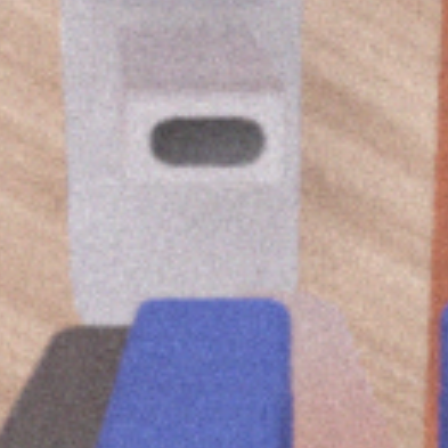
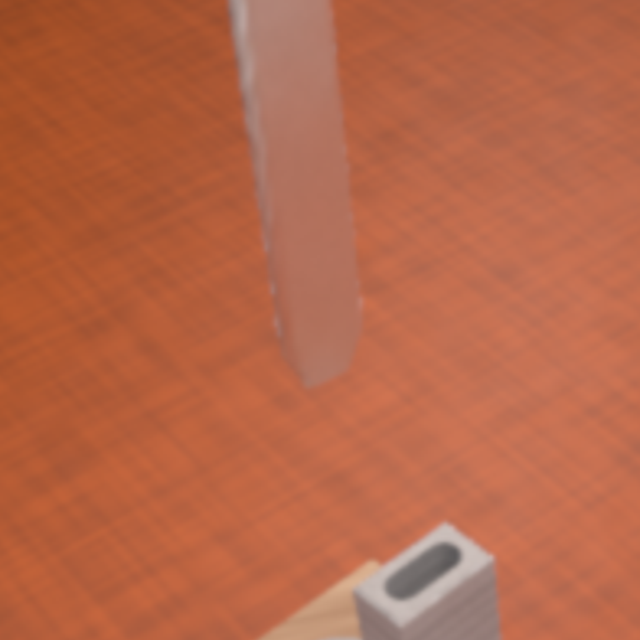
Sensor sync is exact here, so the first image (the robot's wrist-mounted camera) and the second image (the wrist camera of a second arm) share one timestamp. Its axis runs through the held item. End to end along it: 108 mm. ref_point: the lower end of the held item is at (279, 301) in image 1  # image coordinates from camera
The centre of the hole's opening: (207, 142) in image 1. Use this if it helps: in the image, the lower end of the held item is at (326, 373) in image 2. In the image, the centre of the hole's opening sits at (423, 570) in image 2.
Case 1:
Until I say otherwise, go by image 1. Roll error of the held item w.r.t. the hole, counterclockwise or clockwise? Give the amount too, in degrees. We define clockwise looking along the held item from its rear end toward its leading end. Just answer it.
Clockwise, 6°
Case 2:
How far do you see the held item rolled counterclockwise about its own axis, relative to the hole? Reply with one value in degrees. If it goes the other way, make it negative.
-6
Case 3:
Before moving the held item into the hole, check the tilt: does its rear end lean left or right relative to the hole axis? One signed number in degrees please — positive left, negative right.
2
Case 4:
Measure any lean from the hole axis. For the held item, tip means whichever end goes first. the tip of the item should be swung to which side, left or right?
left
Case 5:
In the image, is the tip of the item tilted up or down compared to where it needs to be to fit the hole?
down
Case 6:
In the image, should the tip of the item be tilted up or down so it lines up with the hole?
up
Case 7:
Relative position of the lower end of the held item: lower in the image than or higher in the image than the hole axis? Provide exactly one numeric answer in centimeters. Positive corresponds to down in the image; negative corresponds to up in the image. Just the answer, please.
0.63
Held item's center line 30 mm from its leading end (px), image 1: (317, 436)
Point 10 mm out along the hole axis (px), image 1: (216, 169)
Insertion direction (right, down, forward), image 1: [-0.14, -0.40, 0.91]
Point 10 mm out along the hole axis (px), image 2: (414, 502)
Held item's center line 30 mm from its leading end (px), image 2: (288, 67)
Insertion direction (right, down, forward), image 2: [0.04, 0.63, 0.78]
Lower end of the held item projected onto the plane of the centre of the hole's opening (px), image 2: (360, 557)
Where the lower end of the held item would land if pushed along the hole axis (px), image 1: (248, 216)
